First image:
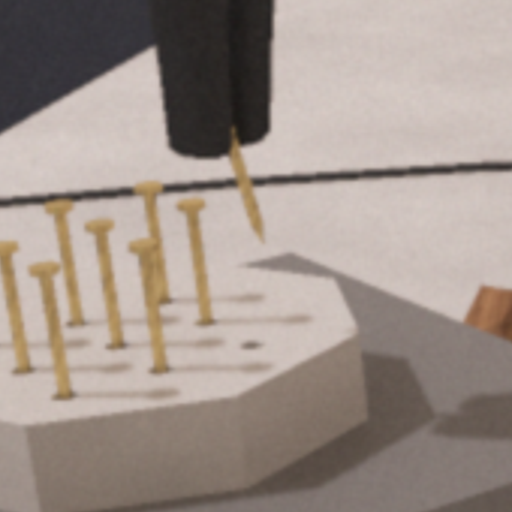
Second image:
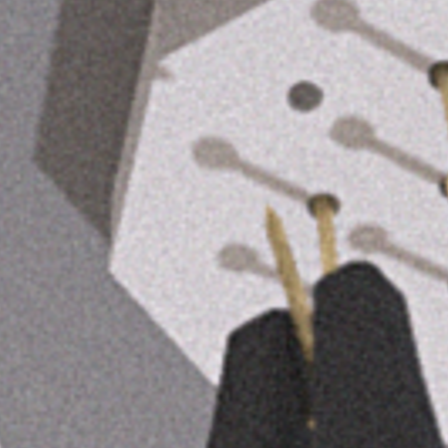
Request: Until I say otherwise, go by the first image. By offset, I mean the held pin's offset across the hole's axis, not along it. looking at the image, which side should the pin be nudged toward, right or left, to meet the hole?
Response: left
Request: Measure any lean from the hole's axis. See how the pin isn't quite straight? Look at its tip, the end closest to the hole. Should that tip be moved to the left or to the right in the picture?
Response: Left
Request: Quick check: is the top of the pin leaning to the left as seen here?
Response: Yes.
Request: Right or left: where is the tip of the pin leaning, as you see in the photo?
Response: right
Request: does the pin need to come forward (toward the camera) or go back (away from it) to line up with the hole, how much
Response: forward, 4 mm
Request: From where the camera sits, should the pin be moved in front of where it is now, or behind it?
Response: in front
